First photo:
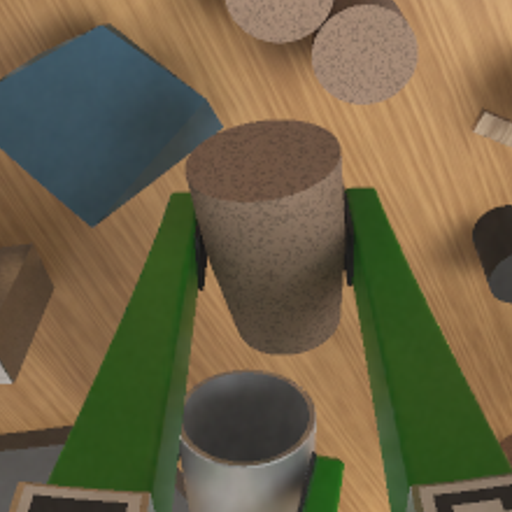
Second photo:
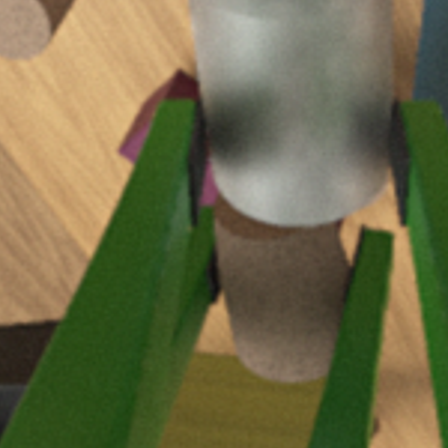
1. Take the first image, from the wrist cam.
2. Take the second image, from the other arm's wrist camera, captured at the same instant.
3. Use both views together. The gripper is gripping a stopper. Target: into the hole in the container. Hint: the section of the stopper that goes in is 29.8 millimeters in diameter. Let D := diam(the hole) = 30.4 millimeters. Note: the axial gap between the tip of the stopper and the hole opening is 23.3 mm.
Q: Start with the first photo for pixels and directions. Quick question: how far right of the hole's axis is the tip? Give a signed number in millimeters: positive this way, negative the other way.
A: 10.8
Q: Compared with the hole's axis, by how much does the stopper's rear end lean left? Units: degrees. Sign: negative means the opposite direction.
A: 6
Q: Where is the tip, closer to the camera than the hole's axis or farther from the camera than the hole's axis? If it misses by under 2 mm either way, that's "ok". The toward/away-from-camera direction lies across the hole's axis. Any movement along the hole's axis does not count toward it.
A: Farther
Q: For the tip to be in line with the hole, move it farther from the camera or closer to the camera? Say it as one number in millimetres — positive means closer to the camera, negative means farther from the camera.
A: 9.1
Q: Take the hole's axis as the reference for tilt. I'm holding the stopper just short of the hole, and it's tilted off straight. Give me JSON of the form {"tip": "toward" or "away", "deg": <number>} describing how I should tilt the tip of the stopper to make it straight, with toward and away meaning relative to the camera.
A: {"tip": "toward", "deg": 3}
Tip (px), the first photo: (288, 318)
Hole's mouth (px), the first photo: (245, 414)
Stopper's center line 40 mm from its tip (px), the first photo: (265, 176)
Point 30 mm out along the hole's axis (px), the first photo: (240, 323)
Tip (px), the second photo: (268, 201)
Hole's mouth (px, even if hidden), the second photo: (301, 161)
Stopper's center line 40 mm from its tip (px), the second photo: (295, 319)
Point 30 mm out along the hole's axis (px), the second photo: (308, 260)
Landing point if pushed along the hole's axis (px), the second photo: (260, 122)
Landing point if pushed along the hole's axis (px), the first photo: (289, 387)
